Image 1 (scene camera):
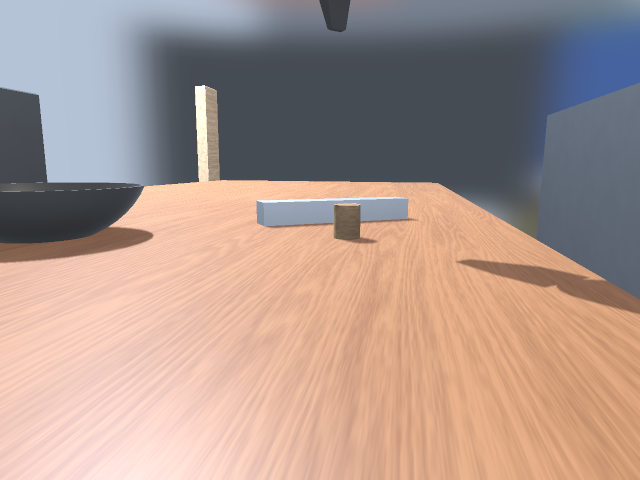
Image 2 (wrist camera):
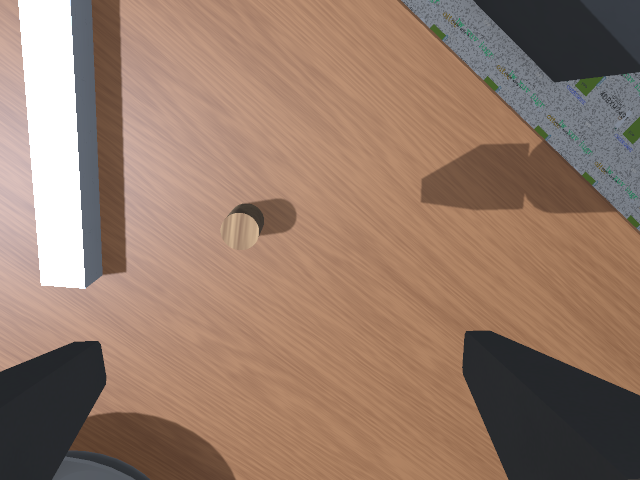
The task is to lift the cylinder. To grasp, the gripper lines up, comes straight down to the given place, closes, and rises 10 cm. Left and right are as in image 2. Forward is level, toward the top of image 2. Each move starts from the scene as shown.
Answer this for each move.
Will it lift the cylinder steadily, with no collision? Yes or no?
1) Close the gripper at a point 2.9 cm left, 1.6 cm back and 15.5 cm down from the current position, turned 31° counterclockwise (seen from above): No
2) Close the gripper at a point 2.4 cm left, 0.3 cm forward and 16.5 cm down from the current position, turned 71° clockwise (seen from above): Yes
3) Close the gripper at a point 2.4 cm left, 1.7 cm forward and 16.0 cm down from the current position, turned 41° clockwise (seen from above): No
